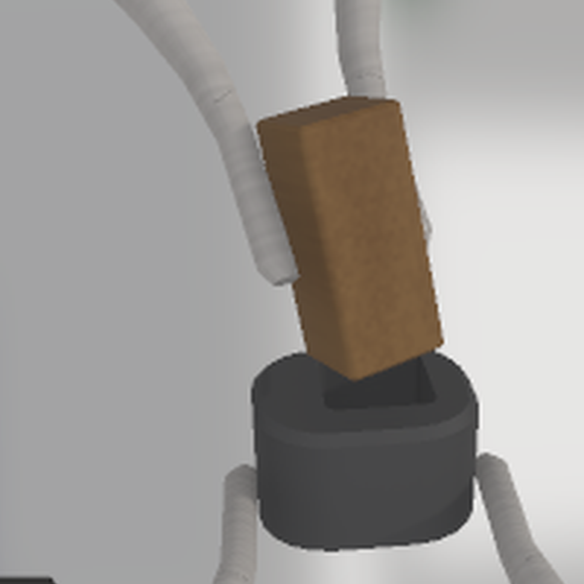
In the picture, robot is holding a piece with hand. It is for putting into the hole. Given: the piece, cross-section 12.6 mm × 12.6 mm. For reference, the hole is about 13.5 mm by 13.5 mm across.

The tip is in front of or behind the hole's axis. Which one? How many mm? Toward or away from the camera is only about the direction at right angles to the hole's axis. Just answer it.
4.6 mm in front

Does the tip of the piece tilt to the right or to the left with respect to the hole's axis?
right

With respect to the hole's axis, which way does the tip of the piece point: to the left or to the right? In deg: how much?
11° right

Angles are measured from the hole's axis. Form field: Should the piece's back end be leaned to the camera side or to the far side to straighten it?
The back end should be leaned 5° to the camera side.

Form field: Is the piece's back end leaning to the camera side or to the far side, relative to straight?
The back end leans 5° to the far side.

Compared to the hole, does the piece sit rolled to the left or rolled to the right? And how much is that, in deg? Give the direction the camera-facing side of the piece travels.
22° right

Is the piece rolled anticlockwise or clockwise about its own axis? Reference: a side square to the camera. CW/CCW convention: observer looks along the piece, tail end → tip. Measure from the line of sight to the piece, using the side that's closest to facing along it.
anticlockwise

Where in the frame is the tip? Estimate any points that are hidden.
(374,351)

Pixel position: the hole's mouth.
(375,379)

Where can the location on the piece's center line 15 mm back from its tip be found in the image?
(350,229)

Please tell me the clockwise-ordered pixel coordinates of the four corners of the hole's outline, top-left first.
(315,358), (419,351), (438,403), (326,410)

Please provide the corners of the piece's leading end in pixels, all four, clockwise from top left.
(309,355), (392,323), (442,346), (354,381)

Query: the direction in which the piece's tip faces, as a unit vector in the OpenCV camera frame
[0.20, 0.93, 0.31]

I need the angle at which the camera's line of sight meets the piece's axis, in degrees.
68

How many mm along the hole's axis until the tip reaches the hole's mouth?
6.3 mm

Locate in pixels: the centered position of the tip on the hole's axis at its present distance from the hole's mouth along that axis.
(375,333)

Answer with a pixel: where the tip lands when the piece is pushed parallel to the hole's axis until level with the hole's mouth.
(374,398)
